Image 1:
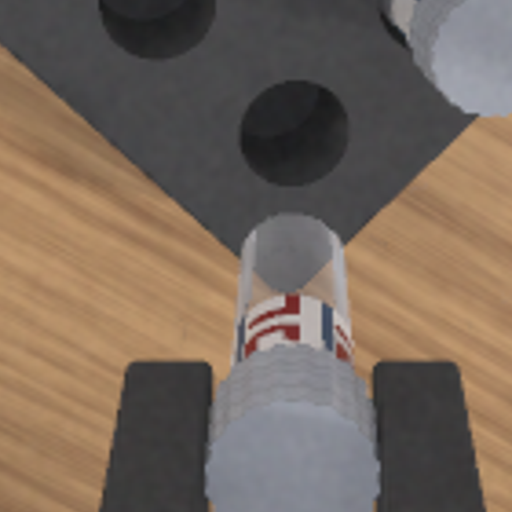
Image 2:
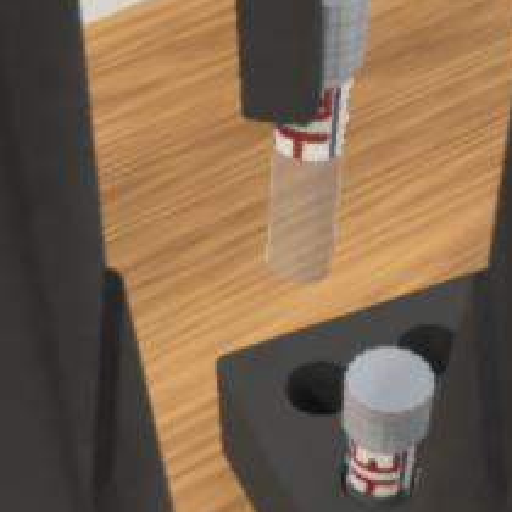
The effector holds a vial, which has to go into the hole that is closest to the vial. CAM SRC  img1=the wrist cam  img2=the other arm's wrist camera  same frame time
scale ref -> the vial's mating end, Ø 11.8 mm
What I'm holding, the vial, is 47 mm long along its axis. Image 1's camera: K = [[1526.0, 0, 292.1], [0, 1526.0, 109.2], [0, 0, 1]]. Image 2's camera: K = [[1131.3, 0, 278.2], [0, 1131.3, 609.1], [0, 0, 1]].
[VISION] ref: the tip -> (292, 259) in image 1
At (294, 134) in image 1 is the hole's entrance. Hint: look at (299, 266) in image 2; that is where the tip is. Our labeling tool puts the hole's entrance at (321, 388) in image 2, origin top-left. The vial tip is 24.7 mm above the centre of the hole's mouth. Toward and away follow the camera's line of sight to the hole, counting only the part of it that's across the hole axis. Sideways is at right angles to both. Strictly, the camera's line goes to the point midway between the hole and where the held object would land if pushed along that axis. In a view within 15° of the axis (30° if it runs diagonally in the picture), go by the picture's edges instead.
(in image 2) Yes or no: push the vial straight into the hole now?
No. Swing the vial's back end 3.3° to the left and 9.5° nearer to the camera, pivoting on its tip. Shift the vial 4.8 mm to the right and 6.4 mm nearer to the camera. Then slide it straight in.
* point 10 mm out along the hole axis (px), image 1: (309, 159)
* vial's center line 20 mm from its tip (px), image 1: (292, 336)
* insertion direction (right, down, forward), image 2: [0.00, 0.52, 0.85]
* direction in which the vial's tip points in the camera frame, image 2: [-0.06, 0.65, 0.76]
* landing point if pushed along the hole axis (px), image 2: (297, 363)
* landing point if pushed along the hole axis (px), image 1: (258, 184)
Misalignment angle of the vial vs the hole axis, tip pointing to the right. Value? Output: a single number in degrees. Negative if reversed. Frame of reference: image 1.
8.9
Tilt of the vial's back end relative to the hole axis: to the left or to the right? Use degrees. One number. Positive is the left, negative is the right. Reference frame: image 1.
8.9
